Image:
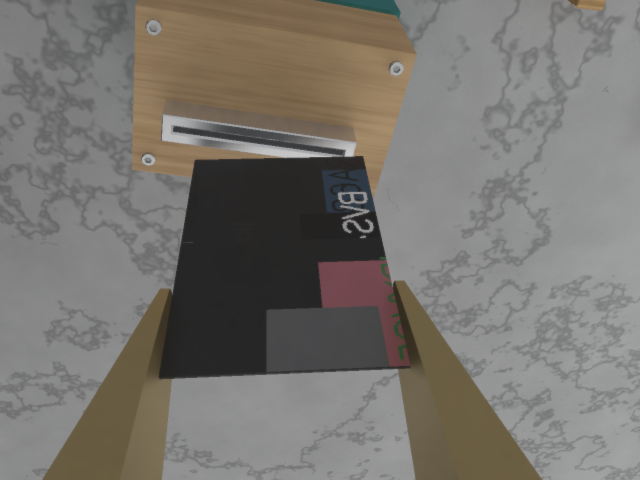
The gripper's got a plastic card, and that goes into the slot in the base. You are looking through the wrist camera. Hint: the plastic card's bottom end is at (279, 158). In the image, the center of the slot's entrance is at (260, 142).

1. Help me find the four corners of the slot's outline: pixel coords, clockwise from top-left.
(174, 127), (342, 151), (341, 156), (173, 133)
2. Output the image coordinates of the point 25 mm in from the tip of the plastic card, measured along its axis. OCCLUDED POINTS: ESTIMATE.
(281, 204)
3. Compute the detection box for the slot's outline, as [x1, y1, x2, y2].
[173, 127, 342, 156]
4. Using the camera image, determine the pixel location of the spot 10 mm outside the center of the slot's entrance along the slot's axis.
(260, 157)
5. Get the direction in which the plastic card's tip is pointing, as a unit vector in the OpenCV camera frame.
[-0.07, -0.64, 0.77]
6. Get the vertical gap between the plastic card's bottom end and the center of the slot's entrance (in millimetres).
4
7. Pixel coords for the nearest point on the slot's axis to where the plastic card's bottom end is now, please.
(260, 148)
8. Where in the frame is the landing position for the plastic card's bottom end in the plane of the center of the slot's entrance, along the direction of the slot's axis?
(279, 152)
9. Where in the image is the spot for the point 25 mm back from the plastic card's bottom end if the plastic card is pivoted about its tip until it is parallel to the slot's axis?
(281, 202)
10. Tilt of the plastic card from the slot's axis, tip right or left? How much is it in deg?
0°
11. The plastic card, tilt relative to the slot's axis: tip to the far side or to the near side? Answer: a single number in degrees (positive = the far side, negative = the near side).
-2
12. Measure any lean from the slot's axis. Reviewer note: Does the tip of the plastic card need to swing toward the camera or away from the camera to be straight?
The tip needs to swing 2° away from the camera.
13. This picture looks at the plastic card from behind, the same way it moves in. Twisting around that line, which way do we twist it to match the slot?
Clockwise.
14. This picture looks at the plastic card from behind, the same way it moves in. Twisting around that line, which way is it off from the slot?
Counterclockwise.
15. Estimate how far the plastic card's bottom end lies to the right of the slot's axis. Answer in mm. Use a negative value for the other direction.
6
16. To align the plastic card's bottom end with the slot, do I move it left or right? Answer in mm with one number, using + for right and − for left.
-6
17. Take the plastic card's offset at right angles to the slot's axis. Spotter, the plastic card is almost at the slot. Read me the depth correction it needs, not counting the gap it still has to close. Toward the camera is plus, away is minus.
+4 mm
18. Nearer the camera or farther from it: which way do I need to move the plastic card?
Nearer the camera.
